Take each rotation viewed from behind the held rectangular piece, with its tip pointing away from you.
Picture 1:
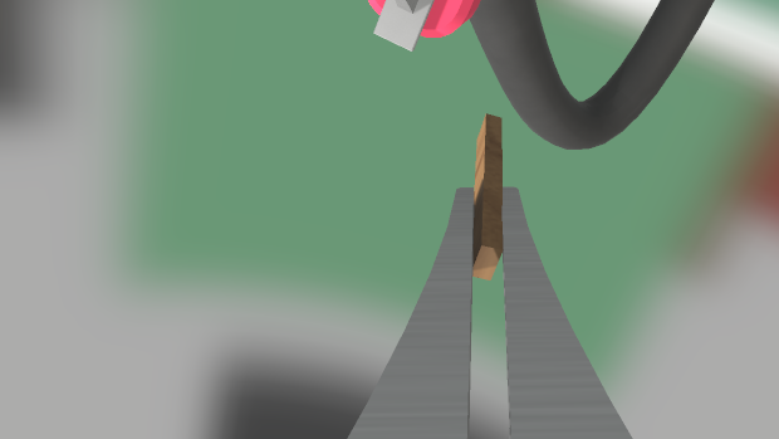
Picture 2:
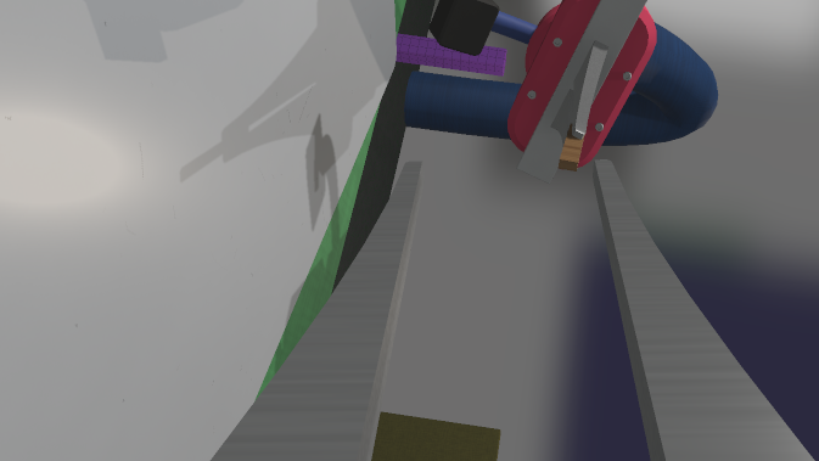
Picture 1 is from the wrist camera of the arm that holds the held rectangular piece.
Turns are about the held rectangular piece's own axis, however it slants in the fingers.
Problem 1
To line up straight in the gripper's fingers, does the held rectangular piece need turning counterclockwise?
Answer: Yes
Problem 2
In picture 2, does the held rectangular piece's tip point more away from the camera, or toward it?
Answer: Toward
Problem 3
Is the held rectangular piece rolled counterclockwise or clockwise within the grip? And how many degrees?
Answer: Clockwise, 17°
